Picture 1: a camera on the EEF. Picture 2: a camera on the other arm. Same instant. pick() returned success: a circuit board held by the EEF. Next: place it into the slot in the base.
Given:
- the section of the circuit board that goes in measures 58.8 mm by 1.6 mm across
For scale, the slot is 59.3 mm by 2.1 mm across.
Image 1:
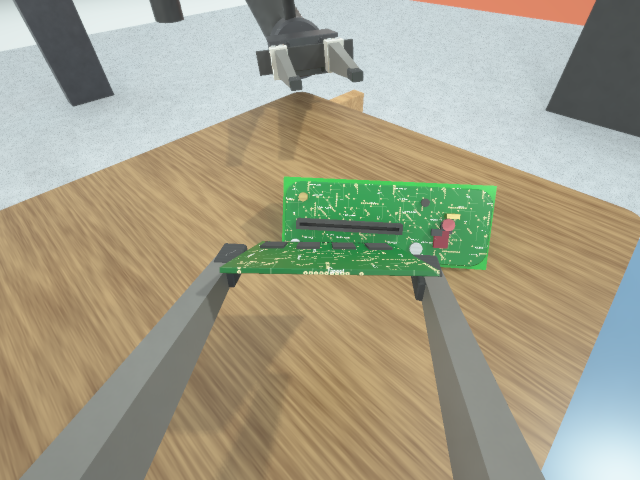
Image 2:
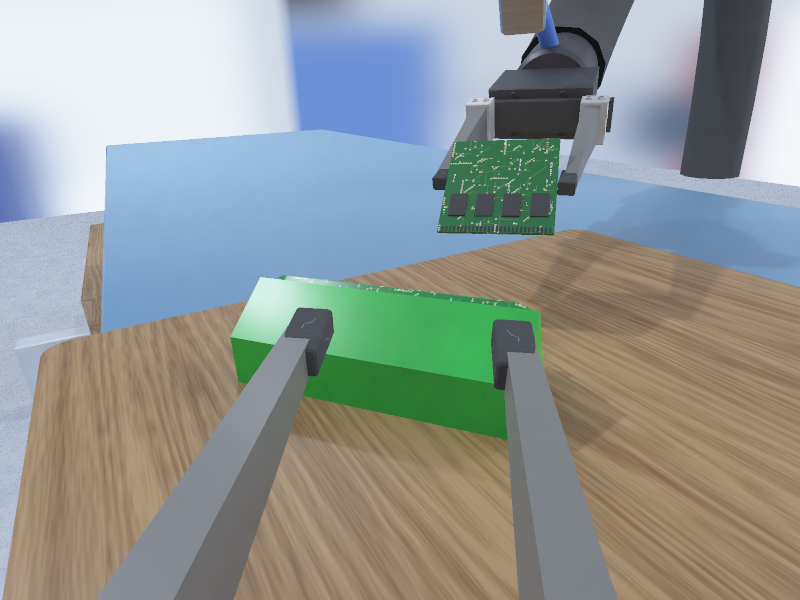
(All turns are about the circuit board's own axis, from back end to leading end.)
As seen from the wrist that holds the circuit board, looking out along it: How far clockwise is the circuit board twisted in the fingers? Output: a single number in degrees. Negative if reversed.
-1.9
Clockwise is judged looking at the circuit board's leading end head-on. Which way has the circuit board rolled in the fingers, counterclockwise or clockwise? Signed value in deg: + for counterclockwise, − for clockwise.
-1.9
